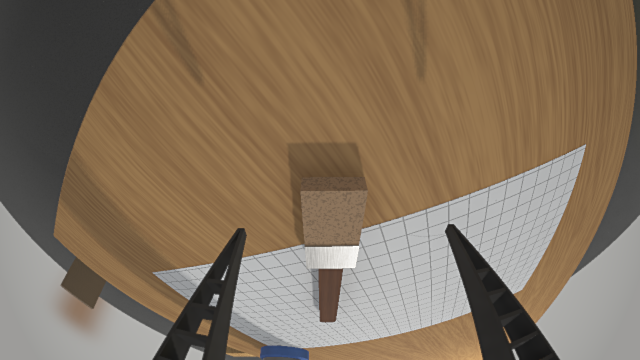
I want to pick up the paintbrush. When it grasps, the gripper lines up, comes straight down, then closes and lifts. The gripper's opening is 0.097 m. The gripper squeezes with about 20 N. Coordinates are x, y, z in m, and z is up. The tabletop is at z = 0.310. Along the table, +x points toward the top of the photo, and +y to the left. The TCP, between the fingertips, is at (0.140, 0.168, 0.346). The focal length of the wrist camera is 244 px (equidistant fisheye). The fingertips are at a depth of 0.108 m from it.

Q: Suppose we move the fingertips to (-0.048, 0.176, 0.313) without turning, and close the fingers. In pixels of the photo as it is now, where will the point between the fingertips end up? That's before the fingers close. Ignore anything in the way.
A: (325, 315)

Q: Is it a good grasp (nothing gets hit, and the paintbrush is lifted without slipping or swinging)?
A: No

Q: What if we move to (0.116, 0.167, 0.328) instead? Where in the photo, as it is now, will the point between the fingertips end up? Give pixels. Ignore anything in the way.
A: (345, 235)
